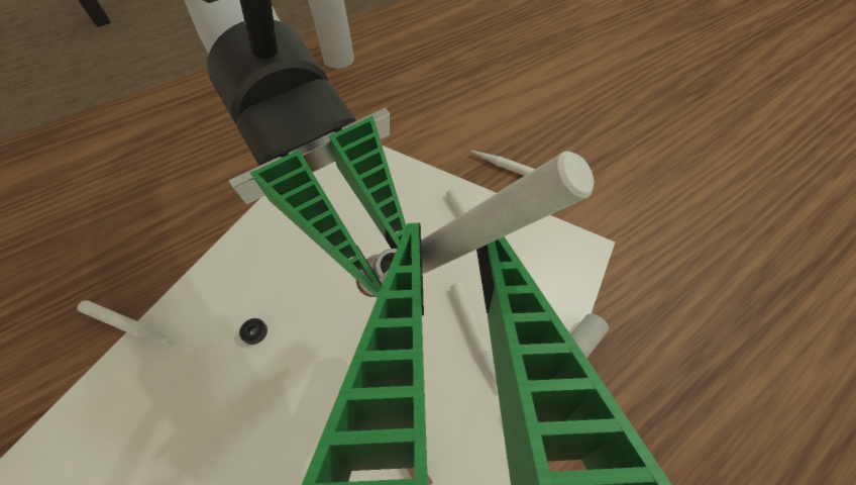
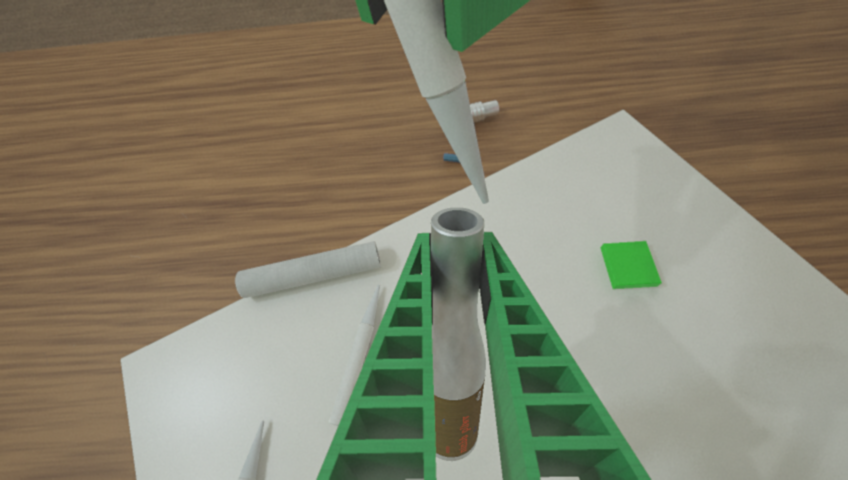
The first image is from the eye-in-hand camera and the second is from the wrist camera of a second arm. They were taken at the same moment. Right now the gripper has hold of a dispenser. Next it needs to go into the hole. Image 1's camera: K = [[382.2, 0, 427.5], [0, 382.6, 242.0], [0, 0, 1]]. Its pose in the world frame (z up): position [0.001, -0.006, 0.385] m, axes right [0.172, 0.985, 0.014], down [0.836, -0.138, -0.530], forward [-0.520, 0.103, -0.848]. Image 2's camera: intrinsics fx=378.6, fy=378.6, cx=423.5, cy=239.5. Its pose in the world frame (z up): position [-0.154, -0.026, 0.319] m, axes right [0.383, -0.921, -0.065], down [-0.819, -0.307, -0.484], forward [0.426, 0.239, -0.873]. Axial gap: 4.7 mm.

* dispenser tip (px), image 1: [381, 279]
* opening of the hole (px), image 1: [392, 265]
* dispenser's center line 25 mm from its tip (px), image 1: [405, 266]
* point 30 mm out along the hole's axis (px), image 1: [401, 258]
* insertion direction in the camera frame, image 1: [-0.21, 0.15, 0.97]
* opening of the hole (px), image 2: [457, 220]
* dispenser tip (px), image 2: [485, 201]
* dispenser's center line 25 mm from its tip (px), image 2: [459, 130]
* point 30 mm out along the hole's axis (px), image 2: [460, 128]
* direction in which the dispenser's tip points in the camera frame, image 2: [0.38, 0.76, 0.52]
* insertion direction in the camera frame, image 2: [0.02, 0.82, 0.58]
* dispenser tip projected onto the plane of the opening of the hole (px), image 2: [484, 214]
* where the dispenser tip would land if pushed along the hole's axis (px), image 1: [380, 280]

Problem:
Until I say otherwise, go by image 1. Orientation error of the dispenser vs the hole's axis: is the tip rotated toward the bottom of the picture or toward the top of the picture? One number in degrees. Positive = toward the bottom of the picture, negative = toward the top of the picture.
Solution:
10

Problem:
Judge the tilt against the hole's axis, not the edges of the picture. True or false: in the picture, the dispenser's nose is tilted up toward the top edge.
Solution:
False

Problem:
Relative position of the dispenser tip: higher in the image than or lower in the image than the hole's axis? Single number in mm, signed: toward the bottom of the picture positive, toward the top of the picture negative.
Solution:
8

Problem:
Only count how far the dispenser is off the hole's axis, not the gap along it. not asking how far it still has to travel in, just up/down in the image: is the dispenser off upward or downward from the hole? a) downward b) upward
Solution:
a

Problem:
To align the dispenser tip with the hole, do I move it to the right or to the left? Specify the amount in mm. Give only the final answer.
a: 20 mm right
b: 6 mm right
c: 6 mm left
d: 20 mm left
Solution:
b

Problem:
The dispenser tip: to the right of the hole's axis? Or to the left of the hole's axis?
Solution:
left

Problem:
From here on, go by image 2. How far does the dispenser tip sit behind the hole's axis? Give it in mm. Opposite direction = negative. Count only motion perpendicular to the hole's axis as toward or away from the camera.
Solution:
5
